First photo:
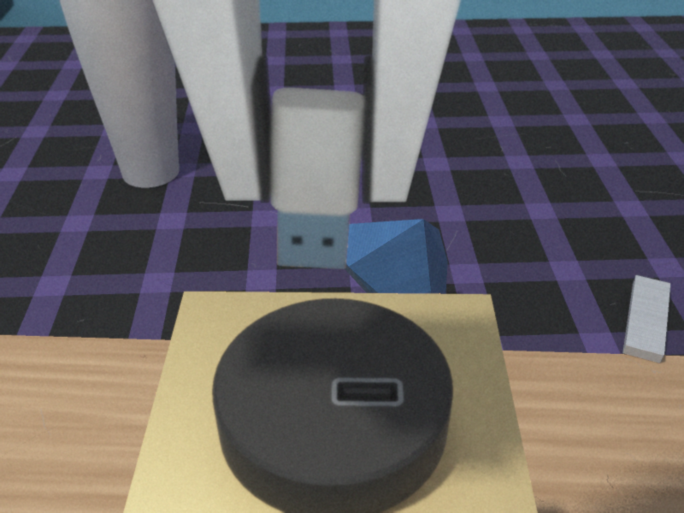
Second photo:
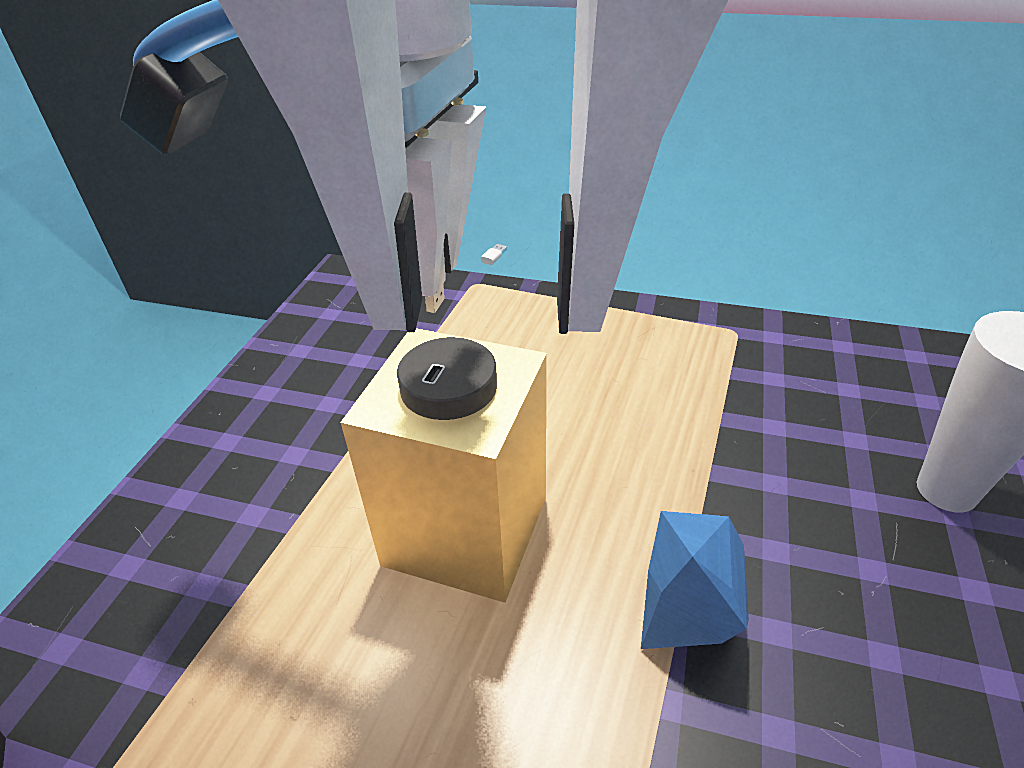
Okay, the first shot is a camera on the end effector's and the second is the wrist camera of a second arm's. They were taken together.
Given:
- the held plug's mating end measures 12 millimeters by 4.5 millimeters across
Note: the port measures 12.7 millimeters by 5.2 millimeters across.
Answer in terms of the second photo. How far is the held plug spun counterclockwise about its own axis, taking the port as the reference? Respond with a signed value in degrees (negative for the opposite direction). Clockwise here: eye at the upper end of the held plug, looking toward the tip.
0
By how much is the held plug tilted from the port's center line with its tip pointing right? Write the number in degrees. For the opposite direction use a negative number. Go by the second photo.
-2
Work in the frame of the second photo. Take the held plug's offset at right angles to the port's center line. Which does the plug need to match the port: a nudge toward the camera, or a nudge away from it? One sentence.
It needs a nudge toward the camera.
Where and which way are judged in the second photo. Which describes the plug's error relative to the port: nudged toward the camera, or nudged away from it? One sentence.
It's nudged away from the camera.
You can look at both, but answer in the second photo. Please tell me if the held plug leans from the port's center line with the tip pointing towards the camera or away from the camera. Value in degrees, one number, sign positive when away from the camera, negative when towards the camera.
5
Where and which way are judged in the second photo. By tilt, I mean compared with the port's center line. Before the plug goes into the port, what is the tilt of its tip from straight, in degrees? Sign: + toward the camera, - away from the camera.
-5°
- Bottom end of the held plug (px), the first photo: (312, 260)
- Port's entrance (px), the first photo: (367, 391)
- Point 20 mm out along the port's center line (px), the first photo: (369, 323)
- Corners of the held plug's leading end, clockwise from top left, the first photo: (279, 251), (345, 255), (345, 269), (277, 266)
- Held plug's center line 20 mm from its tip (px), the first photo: (316, 160)
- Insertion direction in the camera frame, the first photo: [0.00, 0.77, 0.64]
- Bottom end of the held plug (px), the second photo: (435, 305)
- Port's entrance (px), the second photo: (433, 373)
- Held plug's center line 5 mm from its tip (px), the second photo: (434, 296)
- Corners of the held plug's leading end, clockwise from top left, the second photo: (436, 296), (444, 298), (434, 313), (426, 311)
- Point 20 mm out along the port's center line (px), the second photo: (429, 342)
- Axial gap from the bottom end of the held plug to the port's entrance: 35.0 mm
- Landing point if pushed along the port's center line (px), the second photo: (442, 361)
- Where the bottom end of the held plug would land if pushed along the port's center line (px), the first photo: (316, 389)
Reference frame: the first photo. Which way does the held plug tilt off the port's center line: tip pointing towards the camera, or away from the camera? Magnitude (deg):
4° towards
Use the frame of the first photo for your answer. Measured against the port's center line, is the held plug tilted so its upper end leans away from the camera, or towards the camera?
Away
